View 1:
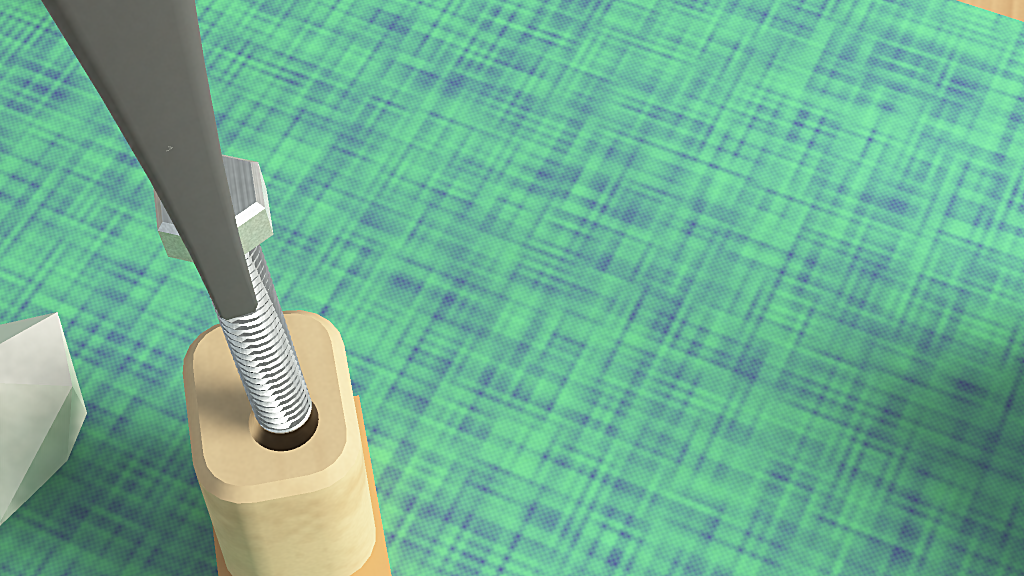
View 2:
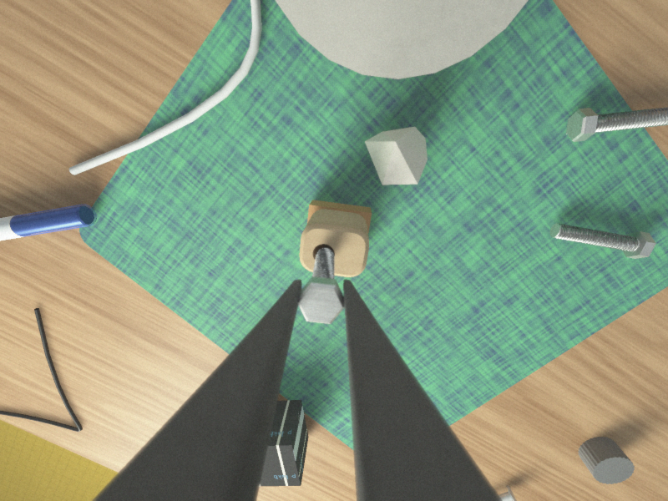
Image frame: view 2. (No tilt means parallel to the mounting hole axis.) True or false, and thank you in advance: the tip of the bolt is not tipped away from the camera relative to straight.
False
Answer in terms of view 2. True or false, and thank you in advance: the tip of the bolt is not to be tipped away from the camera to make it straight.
True
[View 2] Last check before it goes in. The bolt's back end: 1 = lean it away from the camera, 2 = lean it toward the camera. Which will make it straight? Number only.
1
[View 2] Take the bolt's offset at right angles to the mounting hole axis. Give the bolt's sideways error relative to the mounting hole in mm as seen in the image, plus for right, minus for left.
+0.8 mm
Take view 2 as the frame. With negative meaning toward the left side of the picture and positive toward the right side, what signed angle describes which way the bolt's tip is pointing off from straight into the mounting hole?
-3°
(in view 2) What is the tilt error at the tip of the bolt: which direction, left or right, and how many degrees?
Left, 3°
